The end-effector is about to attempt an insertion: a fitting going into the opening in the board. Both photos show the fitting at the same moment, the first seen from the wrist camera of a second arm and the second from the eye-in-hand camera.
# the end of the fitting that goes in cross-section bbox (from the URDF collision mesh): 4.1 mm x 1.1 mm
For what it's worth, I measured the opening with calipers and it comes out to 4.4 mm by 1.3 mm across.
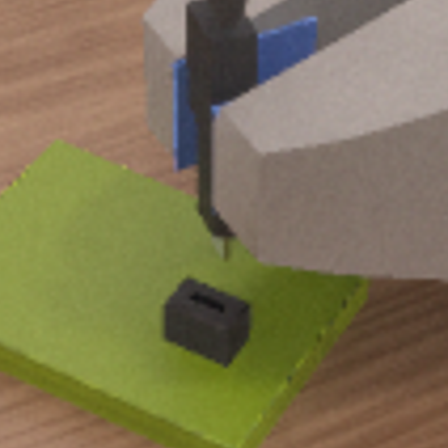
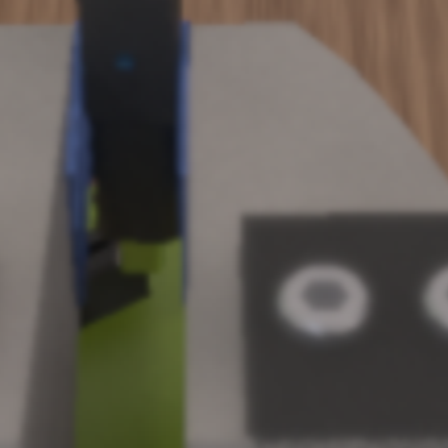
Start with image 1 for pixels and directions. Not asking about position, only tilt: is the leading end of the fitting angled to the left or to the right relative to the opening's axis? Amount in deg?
1° right

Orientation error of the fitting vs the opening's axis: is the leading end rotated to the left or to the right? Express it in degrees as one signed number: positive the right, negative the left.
+1

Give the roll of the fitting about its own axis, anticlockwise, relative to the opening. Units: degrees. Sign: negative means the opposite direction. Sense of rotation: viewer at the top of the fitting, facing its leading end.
-39

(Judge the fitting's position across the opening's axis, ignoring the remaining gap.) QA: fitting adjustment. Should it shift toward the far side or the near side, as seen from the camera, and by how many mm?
Near side, 6.0 mm

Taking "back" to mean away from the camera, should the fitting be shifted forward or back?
forward
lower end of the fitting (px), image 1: [221, 250]
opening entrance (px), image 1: [207, 301]
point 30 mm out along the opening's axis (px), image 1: [214, 82]
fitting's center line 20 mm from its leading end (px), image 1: [221, 105]
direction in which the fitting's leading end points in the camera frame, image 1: [-0.04, 0.62, 0.79]
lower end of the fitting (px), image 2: [140, 267]
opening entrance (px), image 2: [90, 249]
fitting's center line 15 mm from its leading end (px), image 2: [135, 133]
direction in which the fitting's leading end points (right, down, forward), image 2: [0.01, 0.72, 0.69]
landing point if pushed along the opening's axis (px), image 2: [142, 284]
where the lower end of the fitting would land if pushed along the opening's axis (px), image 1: [221, 263]

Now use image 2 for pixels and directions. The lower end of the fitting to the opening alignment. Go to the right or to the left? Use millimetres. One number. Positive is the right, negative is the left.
-4.1

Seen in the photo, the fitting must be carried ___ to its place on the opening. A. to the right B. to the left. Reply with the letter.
B
